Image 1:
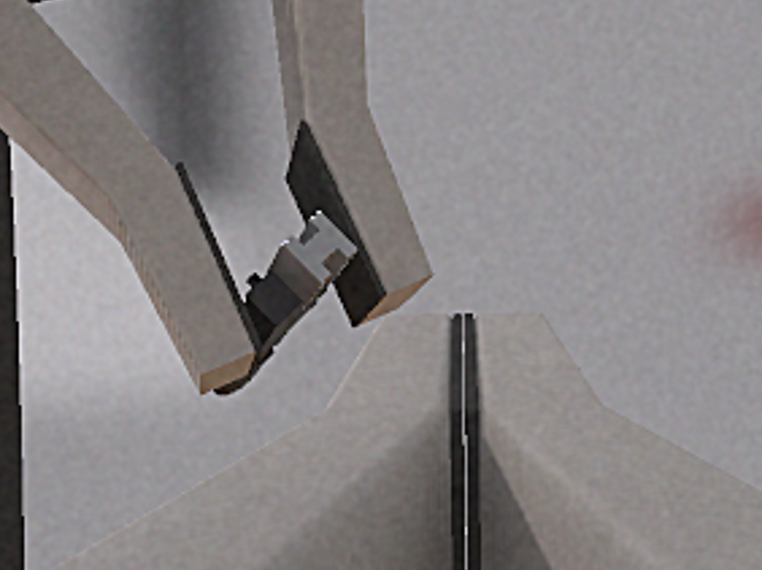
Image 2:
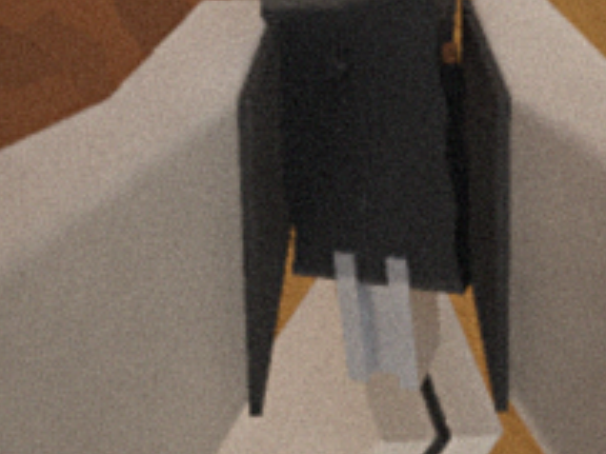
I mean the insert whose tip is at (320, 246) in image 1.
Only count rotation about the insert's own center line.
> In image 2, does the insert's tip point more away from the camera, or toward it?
Away
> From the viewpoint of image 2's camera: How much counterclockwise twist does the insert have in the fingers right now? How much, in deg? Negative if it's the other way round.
-21.4
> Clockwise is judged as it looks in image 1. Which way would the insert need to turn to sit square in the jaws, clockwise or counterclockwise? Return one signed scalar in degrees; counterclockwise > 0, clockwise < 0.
-21.4
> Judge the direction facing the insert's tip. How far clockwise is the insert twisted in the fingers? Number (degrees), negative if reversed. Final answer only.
-21.4
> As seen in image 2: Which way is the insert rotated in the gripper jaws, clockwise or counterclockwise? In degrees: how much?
Clockwise, 21.4°
